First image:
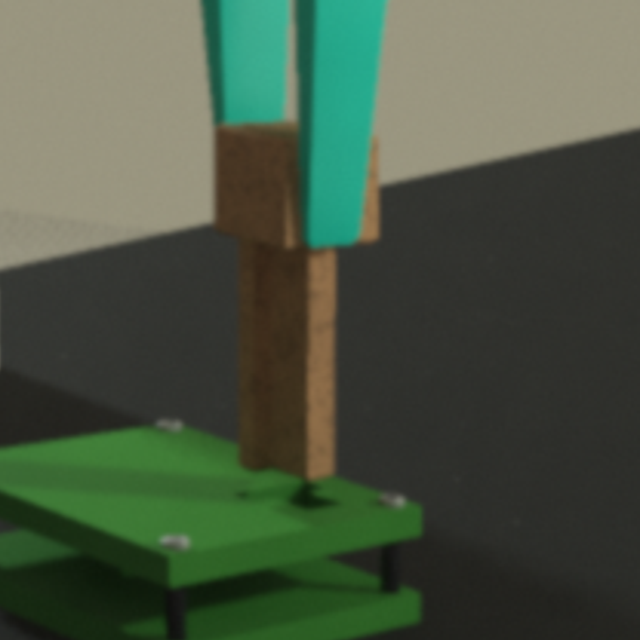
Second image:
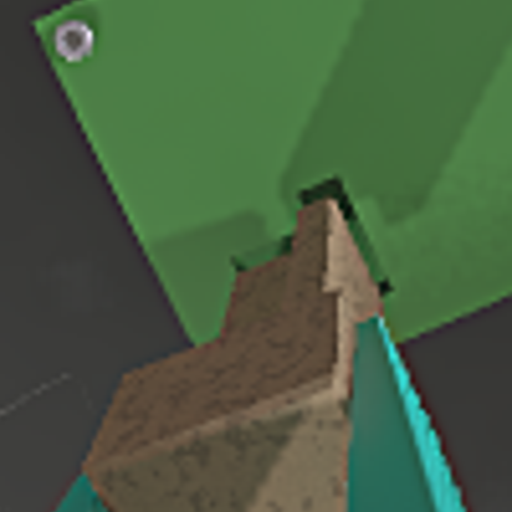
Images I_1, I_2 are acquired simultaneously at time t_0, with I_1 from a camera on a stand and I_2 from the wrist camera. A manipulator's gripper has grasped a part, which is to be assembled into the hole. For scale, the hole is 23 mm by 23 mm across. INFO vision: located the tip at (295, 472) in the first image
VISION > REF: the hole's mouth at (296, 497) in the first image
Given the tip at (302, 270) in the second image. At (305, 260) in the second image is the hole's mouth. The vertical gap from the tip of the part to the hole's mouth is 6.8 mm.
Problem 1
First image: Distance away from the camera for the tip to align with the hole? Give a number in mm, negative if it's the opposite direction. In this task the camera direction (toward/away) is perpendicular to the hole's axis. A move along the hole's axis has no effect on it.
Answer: 0
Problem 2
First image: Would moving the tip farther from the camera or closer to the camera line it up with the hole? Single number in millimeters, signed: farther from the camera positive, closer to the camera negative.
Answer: 0
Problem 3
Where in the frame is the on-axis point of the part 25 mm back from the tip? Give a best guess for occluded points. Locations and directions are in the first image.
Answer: (295, 377)
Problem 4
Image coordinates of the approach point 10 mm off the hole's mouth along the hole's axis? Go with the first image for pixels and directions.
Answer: (297, 459)
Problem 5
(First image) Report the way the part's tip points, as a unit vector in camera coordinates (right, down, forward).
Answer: [-0.07, 0.94, 0.32]
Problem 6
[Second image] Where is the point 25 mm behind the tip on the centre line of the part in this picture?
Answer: (295, 323)
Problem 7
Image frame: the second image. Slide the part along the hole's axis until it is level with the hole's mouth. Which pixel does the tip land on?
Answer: (303, 257)
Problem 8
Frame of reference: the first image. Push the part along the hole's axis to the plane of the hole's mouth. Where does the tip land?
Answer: (295, 497)
